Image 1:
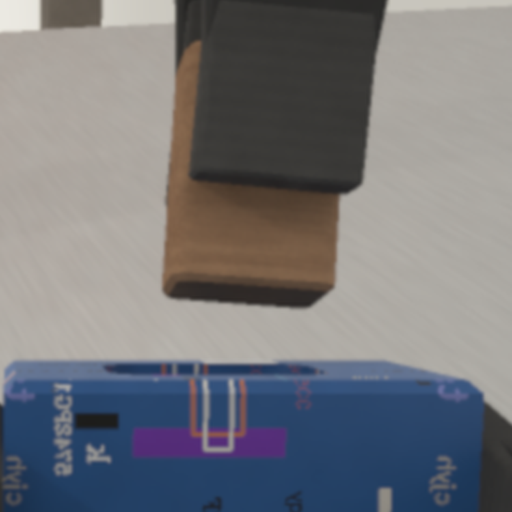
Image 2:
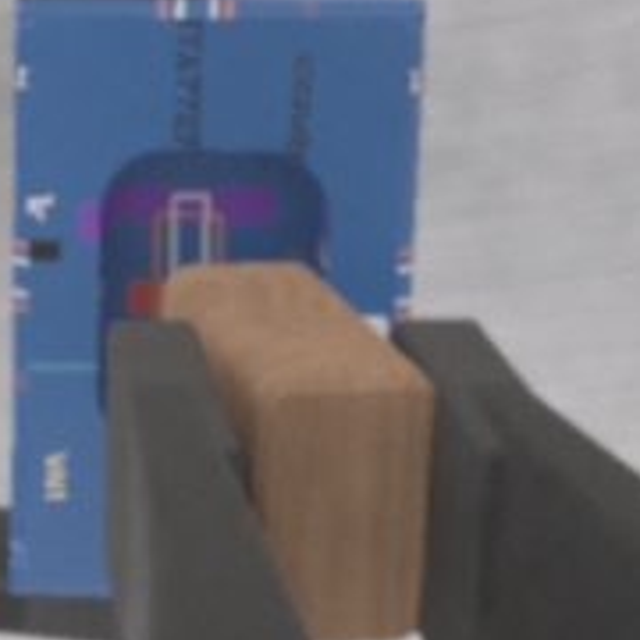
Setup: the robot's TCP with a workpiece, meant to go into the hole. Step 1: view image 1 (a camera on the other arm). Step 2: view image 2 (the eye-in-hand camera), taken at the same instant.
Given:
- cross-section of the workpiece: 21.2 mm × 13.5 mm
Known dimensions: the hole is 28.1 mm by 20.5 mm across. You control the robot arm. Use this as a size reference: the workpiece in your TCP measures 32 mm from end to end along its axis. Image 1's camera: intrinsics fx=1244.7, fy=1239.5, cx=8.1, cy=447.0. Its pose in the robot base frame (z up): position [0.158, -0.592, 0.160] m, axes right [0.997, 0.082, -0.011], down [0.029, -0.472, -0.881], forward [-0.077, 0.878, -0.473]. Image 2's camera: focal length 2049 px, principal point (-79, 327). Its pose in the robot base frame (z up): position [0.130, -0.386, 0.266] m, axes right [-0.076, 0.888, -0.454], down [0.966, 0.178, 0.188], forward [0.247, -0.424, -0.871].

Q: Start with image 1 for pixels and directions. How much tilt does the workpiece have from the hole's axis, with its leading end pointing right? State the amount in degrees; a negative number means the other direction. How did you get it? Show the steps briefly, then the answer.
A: Leading end at (245, 295)
10 mm back along its center line: (249, 221)
If it were straight, that would be at (247, 218)
The difference has a component of 2.7 px right
At about 7.74 px/mm, that's 2.7 / 7.74 = 0.3 mm
Its rear end leans asin(0.3 / 10) = 2° that way, so its leading end points left
So: -2
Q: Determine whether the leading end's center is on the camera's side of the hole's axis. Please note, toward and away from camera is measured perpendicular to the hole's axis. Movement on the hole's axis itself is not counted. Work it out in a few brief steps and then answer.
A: Image 1: leading end at (245, 295), hole at (211, 369)
Image 2: leading end at (233, 379), hole at (211, 304)
Let g be the gap along the axis, d the offset away from image 1's camera, and s the offset to the right in image 1
s ≈ 4.1 mm
In image 1 it looks 9.8 mm out along the axis: 1.0 g + 0.08 d = 9.8
In image 2 it looks 1.4 mm across the axis (right is positive): 0.96 d - 0.28 s = 1.4
Solving: g = 9.6 mm, d = 2.7 mm
So: no
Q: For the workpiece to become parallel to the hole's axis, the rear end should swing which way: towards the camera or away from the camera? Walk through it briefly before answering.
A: If it were straight, the workpiece would be seen about 89° from end-on
It's seen about 103° from end-on
Its rear end leans 103 - 89 = 14° away from the camera, so its leading end points towards the camera
So: towards
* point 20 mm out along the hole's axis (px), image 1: (215, 214)
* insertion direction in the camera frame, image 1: [0.00, 0.99, 0.14]
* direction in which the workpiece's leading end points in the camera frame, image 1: [-0.08, 0.99, -0.09]
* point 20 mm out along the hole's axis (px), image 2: (215, 355)
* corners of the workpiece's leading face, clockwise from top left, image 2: (170, 273), (305, 268), (294, 481), (163, 486)
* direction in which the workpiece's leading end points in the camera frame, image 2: [-0.11, -0.29, 0.95]
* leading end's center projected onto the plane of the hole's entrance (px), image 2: (230, 353)
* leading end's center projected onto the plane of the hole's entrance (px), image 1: (243, 368)
